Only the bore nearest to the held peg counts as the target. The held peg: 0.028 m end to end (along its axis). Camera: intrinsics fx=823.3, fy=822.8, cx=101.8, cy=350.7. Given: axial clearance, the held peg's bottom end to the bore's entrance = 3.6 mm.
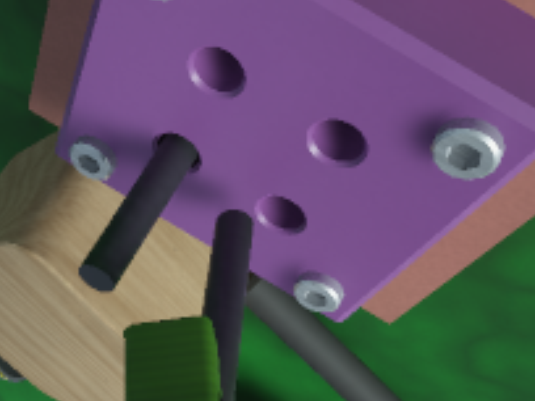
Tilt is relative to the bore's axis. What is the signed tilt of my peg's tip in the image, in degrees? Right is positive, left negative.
-15°
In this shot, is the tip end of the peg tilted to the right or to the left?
It's tilted to the left.
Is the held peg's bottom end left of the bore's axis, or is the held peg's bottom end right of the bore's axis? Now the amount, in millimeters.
4.0 mm left
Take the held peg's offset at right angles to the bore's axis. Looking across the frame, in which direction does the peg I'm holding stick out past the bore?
To the left.
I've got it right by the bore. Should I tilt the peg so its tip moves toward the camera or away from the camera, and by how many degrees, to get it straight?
Tip toward the camera, 15°
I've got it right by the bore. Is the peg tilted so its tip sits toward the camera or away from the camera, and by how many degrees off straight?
Tip away from the camera, 15°
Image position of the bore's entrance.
(280, 215)
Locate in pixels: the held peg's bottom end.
(234, 224)
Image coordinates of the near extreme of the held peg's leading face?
(240, 210)
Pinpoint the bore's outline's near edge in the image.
(288, 202)
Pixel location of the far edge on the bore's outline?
(273, 228)
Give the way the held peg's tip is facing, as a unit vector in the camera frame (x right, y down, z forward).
[0.19, -0.75, 0.63]
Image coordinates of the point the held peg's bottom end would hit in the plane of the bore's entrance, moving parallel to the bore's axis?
(247, 201)
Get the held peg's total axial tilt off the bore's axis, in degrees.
21
